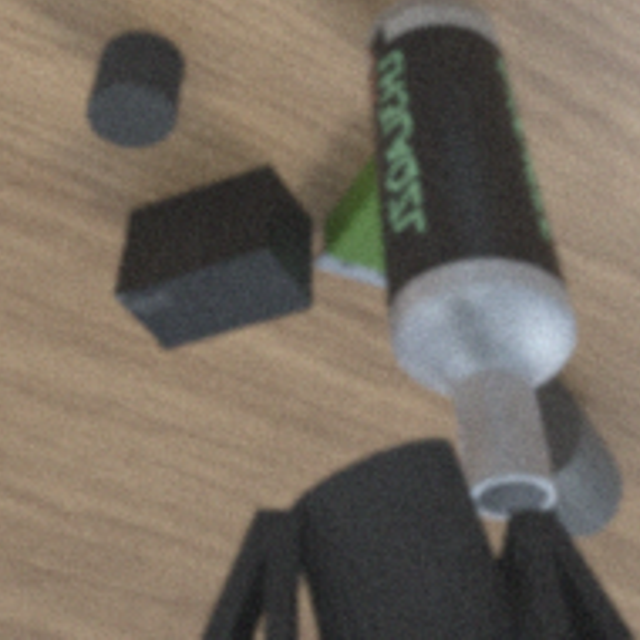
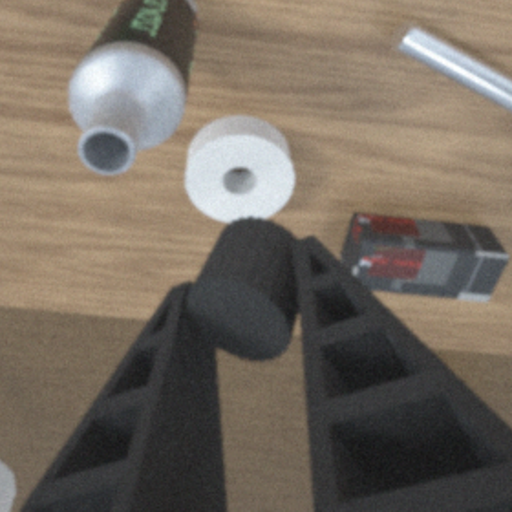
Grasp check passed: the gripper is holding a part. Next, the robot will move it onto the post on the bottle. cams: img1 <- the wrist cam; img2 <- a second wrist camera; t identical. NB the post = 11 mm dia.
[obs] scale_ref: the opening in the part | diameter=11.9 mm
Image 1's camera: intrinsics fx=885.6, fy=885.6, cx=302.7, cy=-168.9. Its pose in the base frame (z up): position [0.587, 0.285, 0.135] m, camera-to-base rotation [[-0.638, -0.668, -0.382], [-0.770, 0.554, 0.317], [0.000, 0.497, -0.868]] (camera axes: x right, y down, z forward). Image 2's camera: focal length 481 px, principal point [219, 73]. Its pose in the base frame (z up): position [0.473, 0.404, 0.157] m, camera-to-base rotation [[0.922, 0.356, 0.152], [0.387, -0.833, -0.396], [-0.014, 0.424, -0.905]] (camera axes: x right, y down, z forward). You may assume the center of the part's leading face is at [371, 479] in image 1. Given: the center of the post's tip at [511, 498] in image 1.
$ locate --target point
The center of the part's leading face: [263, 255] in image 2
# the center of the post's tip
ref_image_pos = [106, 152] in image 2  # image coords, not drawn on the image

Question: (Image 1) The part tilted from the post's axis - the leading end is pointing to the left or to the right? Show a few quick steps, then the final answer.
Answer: Leading end at [371, 479]
10 mm back along its center line: [411, 605]
If it were straight, that would be at [379, 605]
The difference has a component of 31.0 px to the right
At about 11.04 px/mm, that's 31.0 / 11.04 = 2.8 mm
Its back end leans asin(2.8 / 10) = 16° that way, so its leading end points to the left
Answer: Left
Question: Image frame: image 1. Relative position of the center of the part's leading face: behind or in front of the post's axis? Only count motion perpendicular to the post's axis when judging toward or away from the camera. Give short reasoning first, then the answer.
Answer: Image 1: leading end at [371, 479], post at [511, 498]
Image 2: leading end at [263, 255], post at [106, 152]
Let g be the gap along the axis, d the offset away from image 1's camera, and s the offset to the right in image 1
s ≈ -15.1 mm
In image 1 it looks -2.6 mm out along the axis: 0.92 g + 0.39 d + 0.02 s = -2.6
In image 2 it looks 33.5 mm across the axis (right is positive): -0.86 d - 0.51 s = 33.5
Solving: g = 10.2 mm, d = -30.0 mm
Answer: In front
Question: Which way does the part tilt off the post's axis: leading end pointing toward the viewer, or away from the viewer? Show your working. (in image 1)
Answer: If it were straight, the part would be seen about 66° from end-on
It's seen about 78° from end-on
Its back end leans 78 - 66 = 12° away from the viewer, so its leading end points toward the viewer
Answer: Toward
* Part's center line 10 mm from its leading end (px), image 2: [246, 297]
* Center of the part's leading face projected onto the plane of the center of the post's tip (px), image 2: [259, 216]
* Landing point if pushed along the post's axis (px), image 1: [365, 374]
